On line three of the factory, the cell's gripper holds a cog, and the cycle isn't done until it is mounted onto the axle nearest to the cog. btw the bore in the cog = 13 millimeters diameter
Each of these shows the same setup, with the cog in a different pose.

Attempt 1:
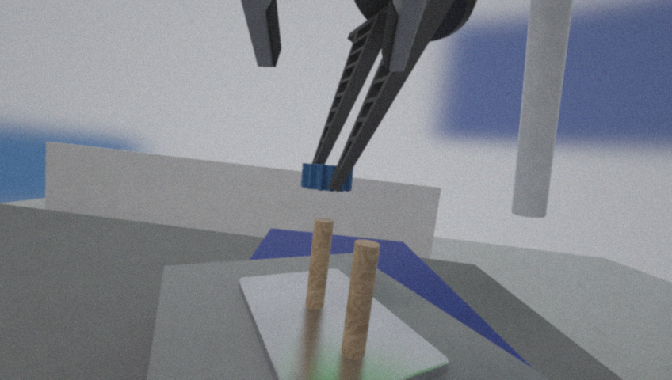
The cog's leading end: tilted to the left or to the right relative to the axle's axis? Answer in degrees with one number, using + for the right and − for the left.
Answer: 2
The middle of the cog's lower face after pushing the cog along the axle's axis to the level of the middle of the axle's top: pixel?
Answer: (322, 219)

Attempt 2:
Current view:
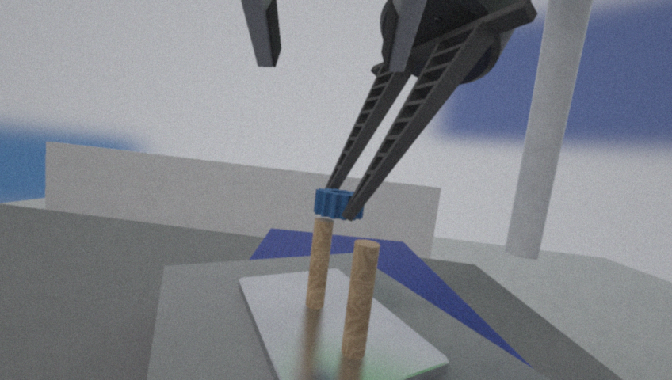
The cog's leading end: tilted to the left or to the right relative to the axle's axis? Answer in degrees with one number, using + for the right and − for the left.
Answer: 0
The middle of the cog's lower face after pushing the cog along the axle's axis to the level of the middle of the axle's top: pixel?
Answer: (337, 220)

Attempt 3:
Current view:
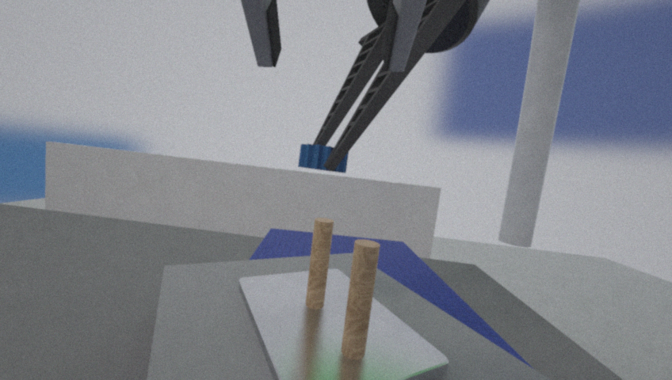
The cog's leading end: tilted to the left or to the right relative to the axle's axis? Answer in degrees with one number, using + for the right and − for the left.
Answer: -1
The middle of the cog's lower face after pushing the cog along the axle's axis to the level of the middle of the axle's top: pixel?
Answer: (316, 215)

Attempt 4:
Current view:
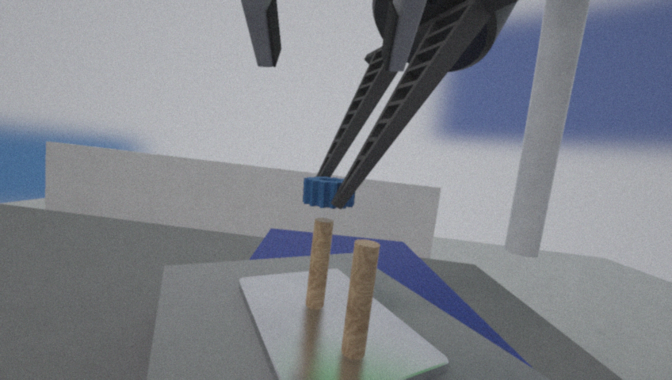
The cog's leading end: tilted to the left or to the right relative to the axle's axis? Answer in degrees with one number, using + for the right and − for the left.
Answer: 3
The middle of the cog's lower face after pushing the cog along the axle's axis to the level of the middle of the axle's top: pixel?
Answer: (326, 221)

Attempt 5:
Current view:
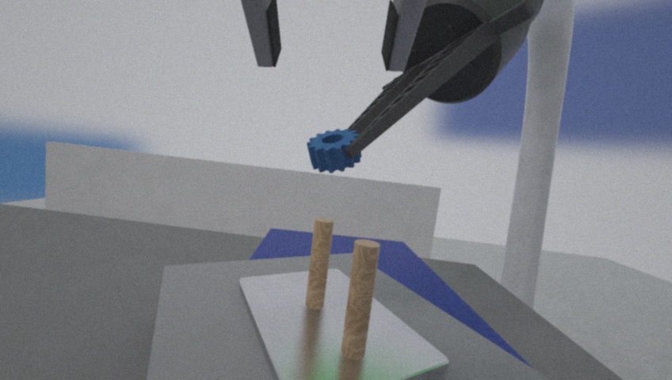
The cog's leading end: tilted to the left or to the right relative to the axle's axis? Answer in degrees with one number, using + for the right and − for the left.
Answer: 15
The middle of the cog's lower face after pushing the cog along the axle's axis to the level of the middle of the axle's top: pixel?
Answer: (329, 219)

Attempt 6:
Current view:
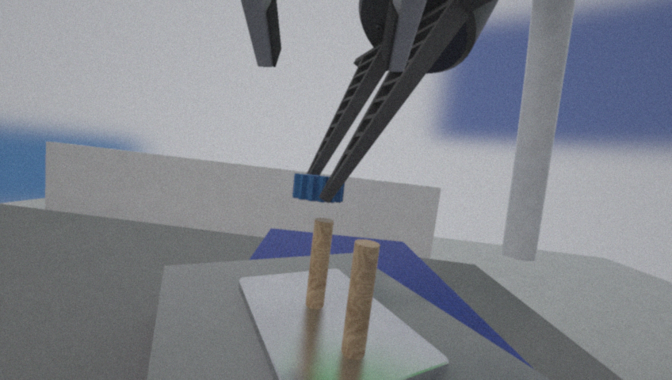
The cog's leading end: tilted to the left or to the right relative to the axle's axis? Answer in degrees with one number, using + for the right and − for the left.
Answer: 1
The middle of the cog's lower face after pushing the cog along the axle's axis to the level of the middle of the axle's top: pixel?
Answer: (315, 218)

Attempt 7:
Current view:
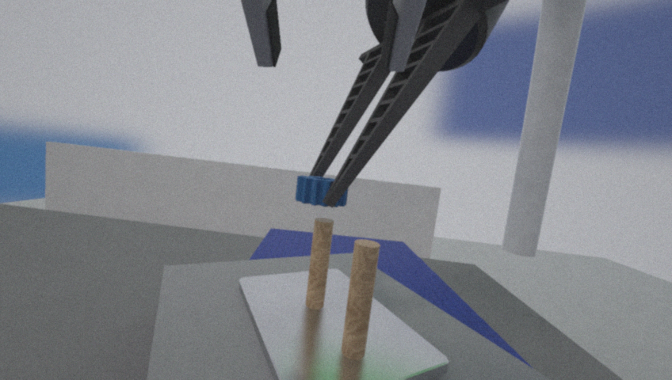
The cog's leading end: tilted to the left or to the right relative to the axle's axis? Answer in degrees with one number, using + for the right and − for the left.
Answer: 0
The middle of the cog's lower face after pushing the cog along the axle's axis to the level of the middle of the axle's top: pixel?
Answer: (318, 219)

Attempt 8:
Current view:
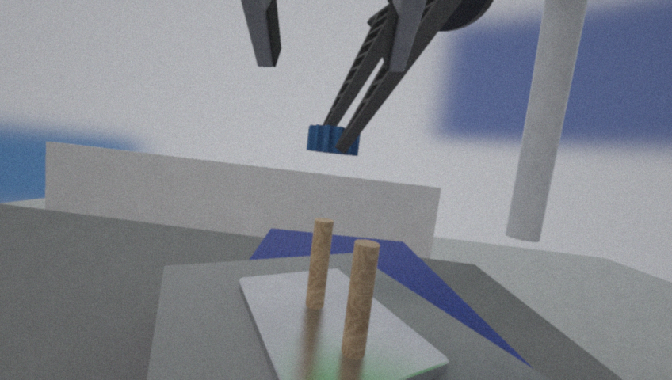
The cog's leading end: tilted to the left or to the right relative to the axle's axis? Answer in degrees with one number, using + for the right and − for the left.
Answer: 0
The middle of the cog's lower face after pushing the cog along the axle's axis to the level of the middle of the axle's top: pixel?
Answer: (324, 219)
